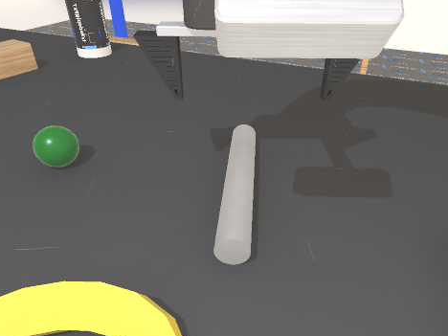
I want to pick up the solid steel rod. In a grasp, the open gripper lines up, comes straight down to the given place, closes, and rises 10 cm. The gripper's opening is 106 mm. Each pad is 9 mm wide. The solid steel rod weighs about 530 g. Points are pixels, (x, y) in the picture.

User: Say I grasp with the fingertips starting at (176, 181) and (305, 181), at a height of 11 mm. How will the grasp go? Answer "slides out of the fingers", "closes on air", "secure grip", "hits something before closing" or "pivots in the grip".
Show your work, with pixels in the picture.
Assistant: Way in: clear.
The fingers overlap it by 13 mm from their tips.
Width at the pads: 24 mm
Once gripped, the pads press on it about 5° from head-on.
Weight: about 530 g
Center of mass: (239, 180), 1 mm horizontally from the middle of where it's gripped
The pads can hold that.
Answer: secure grip
